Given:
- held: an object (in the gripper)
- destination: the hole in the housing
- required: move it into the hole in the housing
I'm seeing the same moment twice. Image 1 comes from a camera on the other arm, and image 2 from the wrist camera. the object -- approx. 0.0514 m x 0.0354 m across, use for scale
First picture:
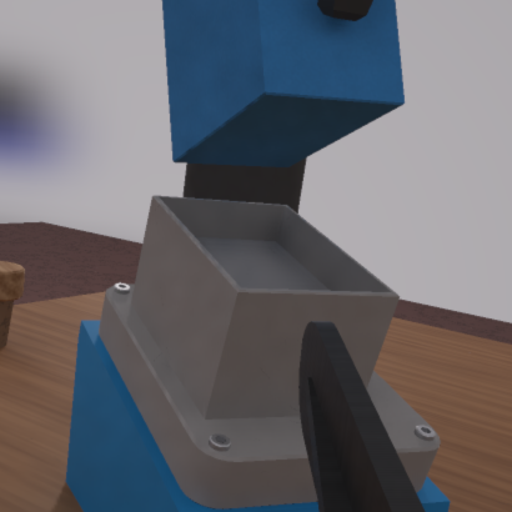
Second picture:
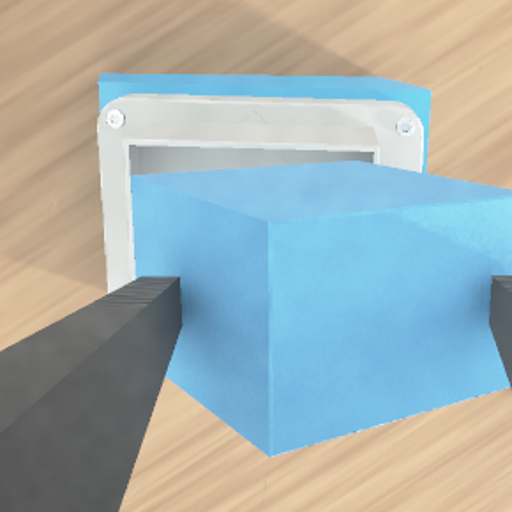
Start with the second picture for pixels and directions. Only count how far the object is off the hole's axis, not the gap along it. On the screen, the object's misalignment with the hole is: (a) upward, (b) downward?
(a) upward
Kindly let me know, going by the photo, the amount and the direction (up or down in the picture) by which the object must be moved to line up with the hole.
Down, 2.7 mm
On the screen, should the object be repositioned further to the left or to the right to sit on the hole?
It should be repositioned further to the left.
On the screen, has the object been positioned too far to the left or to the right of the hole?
It has been positioned too far to the right.
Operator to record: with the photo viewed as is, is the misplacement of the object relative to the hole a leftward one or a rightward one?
Rightward
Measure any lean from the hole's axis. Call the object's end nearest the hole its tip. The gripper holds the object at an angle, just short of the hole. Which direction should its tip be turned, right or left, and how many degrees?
Right, 35 degrees
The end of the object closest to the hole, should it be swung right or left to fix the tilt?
It should be swung right.
